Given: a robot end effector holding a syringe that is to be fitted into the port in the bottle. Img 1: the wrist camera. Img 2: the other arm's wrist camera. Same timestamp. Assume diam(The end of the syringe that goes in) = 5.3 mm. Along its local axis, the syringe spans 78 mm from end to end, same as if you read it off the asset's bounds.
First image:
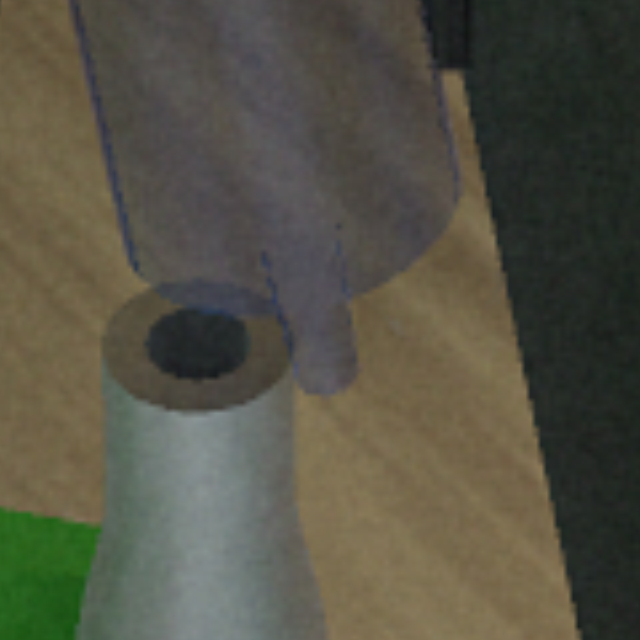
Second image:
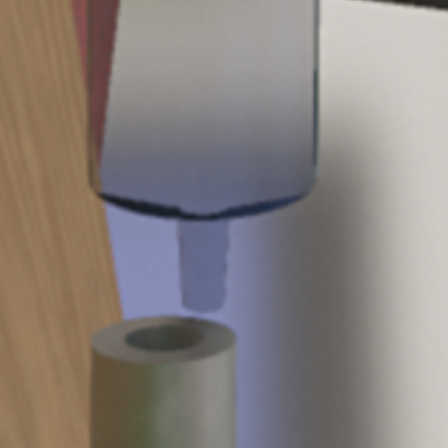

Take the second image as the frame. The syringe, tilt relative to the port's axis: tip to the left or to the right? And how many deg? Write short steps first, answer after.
Tip at (203, 302)
20 mm back along its center line: (203, 106)
If it were straight, that would be at (204, 98)
The difference has a component of 1.3 px to the left
At about 10.01 px/mm, that's 1.3 / 10.01 = 0.1 mm
Its back end leans asin(0.1 / 20) = 0° that way
Answer: 0 degrees
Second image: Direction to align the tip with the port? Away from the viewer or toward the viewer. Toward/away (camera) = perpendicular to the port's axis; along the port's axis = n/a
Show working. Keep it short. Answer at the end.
The second image: tip at (203, 302), port at (164, 338)
The first image: tip at (328, 373), port at (198, 342)
Let g be the gap along the axis, d the offset away from the second image's camera, and s the offset to the right in the second image
s ≈ 3.7 mm
In the second image it looks 3.2 mm out along the axis: 0.95 g + 0.3 d - 0.01 s = 3.2
In the first image it looks 8.7 mm across the axis (right is positive): 1.0 d - 0.03 s = 8.7
Solving: g = 0.6 mm, d = 8.8 mm
Answer: Toward
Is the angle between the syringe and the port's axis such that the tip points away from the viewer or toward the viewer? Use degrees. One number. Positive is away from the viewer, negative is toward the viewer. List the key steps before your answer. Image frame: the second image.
If it were straight, the syringe would be seen about 74° from end-on
It's seen about 63° from end-on
Its back end leans 74 - 63 = 11° toward the viewer, so its tip points away from the viewer
Answer: 11
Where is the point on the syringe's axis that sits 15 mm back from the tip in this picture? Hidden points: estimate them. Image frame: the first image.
(286, 174)
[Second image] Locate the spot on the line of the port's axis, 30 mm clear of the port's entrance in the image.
(166, 8)
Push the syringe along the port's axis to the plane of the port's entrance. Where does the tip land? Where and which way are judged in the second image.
(203, 308)
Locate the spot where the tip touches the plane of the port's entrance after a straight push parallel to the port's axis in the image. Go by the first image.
(328, 380)
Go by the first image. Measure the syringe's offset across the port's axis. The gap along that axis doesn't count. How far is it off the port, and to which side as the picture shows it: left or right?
8.8 mm to the right
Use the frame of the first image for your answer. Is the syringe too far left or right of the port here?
right
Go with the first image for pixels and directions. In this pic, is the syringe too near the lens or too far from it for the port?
Too near
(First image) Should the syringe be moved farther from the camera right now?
Yes
